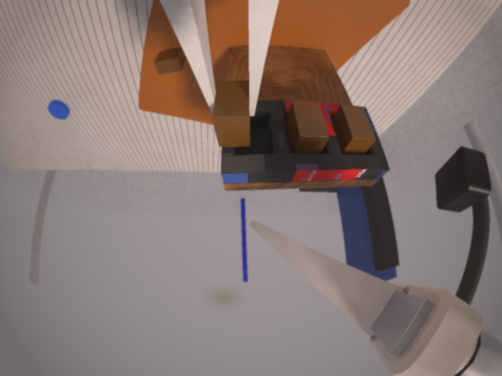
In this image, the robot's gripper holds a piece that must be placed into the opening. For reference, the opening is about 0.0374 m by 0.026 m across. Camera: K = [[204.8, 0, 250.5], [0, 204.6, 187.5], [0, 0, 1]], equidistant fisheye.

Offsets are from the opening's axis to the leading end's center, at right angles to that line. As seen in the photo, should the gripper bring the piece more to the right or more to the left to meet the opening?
It should bring it more to the right.

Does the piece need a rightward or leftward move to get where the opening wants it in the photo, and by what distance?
Rightward, 12 mm
